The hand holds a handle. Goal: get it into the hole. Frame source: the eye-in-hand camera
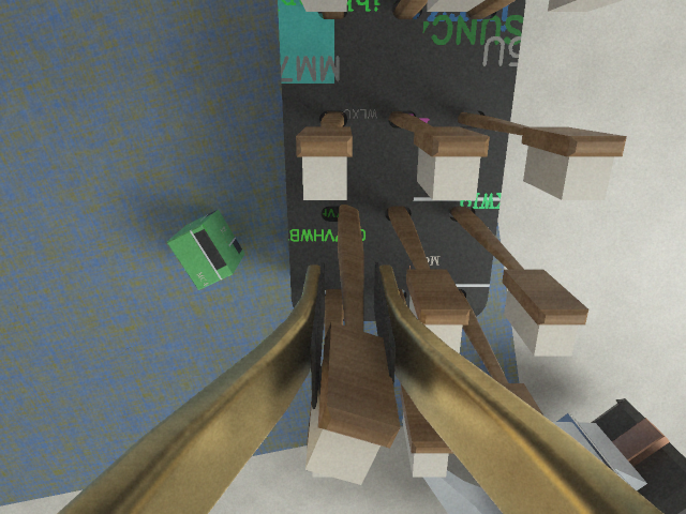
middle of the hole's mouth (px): (334, 213)
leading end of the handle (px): (348, 208)
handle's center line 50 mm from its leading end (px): (350, 249)
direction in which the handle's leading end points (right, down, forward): [0.00, -0.35, 0.94]
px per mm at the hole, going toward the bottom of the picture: 2.3
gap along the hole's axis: 4 mm
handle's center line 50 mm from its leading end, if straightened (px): (350, 249)
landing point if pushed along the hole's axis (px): (348, 205)
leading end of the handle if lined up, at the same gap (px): (333, 216)

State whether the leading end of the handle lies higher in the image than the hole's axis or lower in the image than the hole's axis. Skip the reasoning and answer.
higher

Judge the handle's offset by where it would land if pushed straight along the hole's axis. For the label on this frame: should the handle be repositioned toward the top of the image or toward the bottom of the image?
Bottom

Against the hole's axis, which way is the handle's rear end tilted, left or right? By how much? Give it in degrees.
0.0°

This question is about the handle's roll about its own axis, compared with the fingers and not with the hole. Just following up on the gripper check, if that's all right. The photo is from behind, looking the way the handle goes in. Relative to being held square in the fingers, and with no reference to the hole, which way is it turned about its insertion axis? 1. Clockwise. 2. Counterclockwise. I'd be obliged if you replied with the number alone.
1

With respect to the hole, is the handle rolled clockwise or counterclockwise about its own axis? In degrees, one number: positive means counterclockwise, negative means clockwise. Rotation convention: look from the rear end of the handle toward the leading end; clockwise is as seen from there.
-19.9

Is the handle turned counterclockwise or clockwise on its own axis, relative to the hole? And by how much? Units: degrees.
clockwise, 19.9°

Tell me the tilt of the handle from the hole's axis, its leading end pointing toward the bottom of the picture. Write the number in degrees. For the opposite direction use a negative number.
0.0

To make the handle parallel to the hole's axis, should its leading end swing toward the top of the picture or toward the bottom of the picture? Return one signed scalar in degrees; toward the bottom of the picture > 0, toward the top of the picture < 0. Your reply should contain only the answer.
0.0
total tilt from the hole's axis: 0.0°
